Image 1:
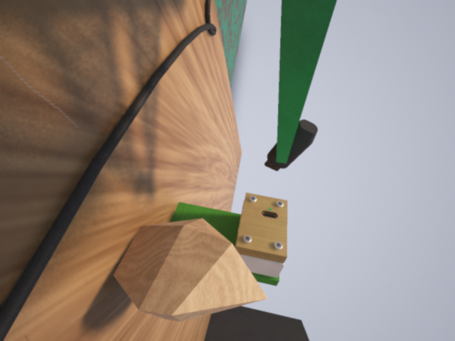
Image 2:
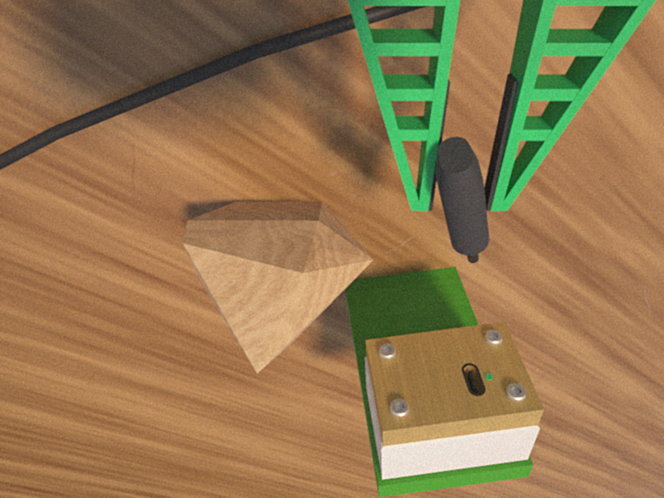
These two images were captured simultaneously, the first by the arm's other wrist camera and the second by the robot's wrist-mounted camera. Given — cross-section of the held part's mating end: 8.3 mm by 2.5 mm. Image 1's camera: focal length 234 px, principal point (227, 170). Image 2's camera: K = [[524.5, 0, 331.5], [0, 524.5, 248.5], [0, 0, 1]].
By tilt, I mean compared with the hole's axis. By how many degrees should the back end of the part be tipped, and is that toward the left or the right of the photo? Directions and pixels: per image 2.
7°, toward the right.
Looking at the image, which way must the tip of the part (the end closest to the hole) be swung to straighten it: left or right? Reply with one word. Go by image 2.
left
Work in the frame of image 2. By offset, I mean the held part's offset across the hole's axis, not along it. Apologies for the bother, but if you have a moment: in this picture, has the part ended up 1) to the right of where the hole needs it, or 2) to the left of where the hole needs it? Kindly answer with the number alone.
2
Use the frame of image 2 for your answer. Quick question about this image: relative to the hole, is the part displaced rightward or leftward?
It's displaced leftward.
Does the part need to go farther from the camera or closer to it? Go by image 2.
Closer to the camera, by 6 mm.
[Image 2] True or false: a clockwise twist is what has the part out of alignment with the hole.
True
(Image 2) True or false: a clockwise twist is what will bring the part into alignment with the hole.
False
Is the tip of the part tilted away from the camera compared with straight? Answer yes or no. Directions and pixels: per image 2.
yes
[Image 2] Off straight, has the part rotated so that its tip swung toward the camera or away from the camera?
Away from the camera
